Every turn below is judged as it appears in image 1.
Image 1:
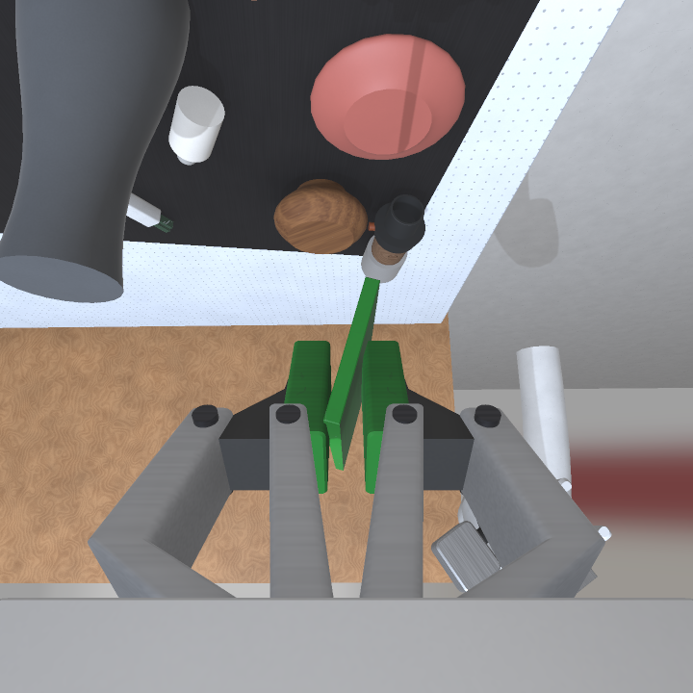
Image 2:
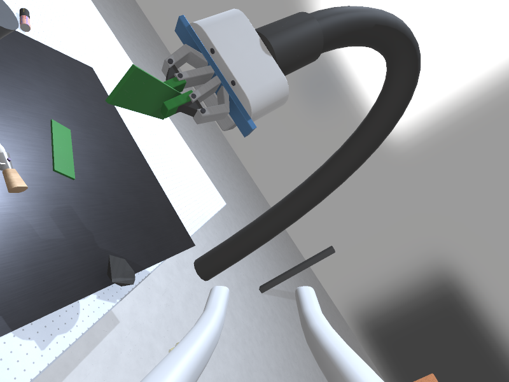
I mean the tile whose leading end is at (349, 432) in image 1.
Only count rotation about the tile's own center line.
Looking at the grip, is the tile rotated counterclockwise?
No
